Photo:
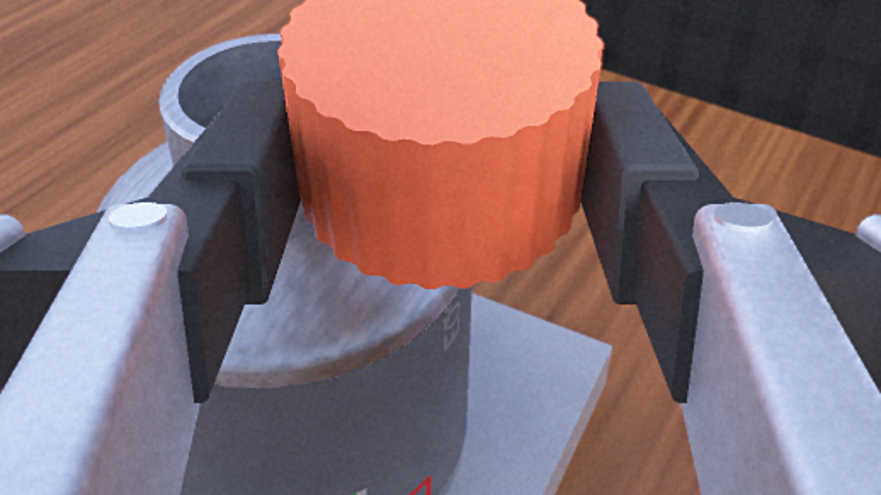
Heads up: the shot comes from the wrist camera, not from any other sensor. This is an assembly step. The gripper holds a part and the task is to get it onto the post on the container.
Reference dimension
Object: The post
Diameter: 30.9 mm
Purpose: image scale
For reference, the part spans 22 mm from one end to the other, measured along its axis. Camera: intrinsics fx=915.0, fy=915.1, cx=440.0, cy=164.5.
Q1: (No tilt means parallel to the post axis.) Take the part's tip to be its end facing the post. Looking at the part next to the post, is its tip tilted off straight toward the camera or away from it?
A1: Its tip is tilted off away from the camera.
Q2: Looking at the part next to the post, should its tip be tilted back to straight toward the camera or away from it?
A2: Its tip should be tilted back toward the camera.
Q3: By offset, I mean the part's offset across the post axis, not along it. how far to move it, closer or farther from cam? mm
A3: farther, 27 mm
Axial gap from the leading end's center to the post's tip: 2 mm
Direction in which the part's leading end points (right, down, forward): [0.00, 0.73, 0.69]
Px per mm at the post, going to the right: 6.8
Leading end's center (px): (440, 179)
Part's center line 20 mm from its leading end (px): (440, 53)
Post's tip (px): (264, 85)
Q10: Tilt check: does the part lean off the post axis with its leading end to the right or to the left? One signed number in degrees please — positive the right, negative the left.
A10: +1
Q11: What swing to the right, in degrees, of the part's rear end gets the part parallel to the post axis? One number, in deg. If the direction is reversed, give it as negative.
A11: +1
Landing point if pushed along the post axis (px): (440, 188)
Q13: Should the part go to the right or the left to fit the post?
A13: It should go to the left.
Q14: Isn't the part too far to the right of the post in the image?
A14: Yes
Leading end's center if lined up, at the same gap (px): (263, 76)
